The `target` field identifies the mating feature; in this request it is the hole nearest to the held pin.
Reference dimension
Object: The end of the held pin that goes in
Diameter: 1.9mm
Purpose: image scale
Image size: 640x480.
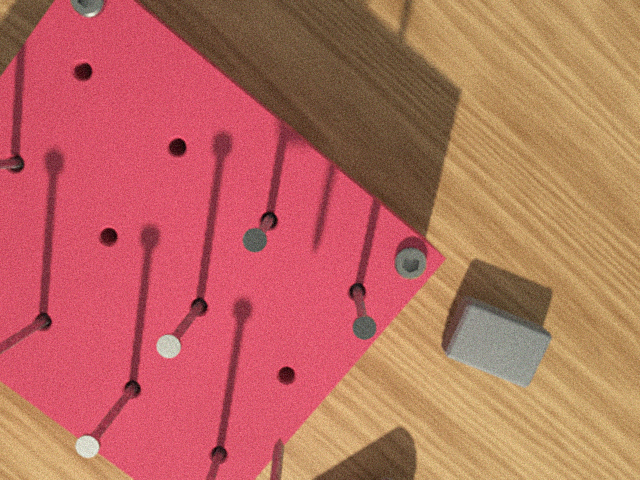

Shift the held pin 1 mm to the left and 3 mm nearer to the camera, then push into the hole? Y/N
No. Swing the held pin's back end 3.9° nearer to the camera, pivoting on its tip. Then make that move, and guide it straight in.
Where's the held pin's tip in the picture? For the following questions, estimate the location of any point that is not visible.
(280, 438)
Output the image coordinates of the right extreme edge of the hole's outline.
(294, 376)
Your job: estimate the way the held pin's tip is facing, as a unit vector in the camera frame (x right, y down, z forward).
[0.00, -0.23, 0.97]
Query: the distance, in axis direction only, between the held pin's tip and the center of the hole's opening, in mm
23 mm
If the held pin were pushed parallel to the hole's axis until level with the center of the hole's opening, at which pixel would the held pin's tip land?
(287, 389)
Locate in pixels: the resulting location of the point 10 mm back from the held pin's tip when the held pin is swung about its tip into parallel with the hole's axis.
(275, 466)
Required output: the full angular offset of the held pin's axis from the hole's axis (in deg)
4.2°
